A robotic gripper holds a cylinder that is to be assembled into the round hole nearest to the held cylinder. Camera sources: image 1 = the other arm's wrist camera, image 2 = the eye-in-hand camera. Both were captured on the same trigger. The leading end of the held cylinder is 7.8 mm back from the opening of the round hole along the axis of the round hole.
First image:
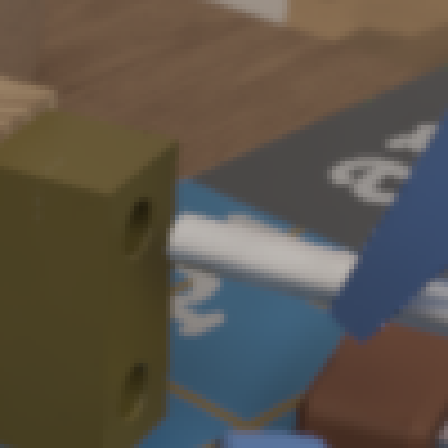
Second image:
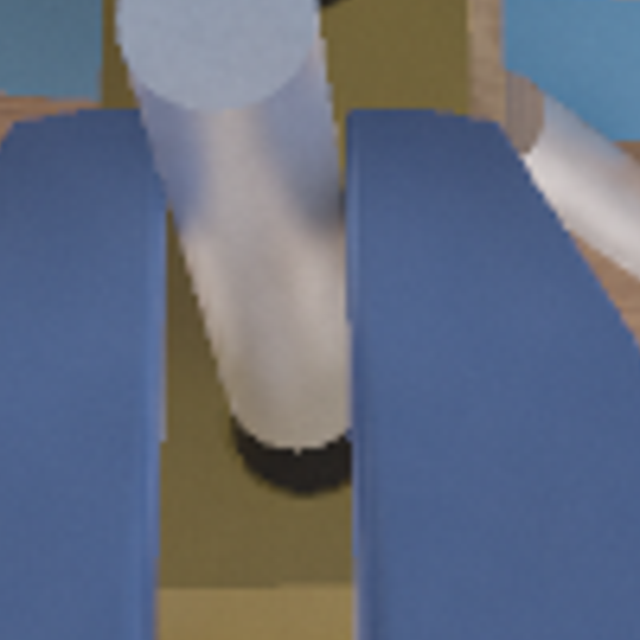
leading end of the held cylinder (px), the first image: x=181, y=239
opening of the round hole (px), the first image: x=139, y=228
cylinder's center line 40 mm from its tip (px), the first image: x=411, y=298
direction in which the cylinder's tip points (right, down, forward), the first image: [-0.83, -0.27, 0.49]
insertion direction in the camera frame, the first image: [-0.83, -0.28, 0.48]
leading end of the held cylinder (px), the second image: x=298, y=378
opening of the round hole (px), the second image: x=305, y=413
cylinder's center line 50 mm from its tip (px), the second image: x=234, y=93
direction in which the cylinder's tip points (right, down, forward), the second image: [0.07, 0.35, 0.93]
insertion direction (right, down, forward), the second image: [0.07, 0.36, 0.93]
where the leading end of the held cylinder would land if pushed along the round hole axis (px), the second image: x=305, y=412
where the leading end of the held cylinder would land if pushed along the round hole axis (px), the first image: x=139, y=228
